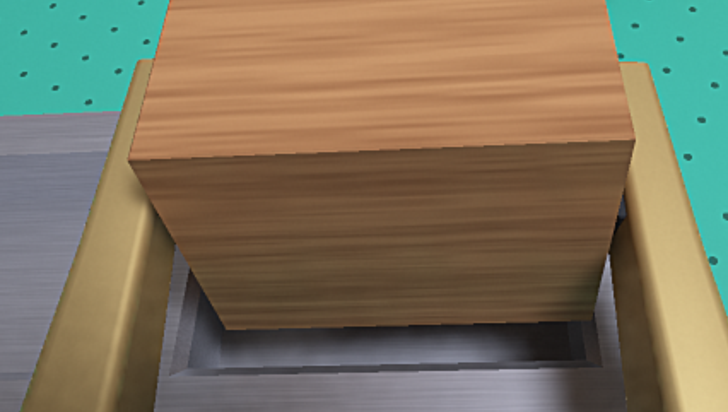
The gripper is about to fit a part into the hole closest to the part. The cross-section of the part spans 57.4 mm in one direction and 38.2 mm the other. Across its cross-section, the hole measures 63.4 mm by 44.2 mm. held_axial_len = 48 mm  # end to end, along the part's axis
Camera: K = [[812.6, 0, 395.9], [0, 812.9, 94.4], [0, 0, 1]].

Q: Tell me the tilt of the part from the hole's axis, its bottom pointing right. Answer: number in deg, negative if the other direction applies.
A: 0

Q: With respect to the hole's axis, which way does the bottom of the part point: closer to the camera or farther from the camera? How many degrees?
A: 0°

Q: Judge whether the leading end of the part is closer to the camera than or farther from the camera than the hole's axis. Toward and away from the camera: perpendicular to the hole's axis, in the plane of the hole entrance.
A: Farther

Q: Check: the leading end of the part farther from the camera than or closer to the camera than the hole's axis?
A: Farther
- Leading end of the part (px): (406, 220)
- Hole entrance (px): (384, 235)
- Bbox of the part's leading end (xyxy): [227, 124, 591, 330]
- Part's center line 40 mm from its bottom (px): (385, 66)
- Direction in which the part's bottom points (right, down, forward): [0.08, 0.63, 0.77]
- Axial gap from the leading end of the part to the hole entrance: 2.4 mm
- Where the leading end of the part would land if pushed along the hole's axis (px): (407, 227)
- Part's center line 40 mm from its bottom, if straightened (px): (386, 65)
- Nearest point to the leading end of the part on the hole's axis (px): (383, 228)
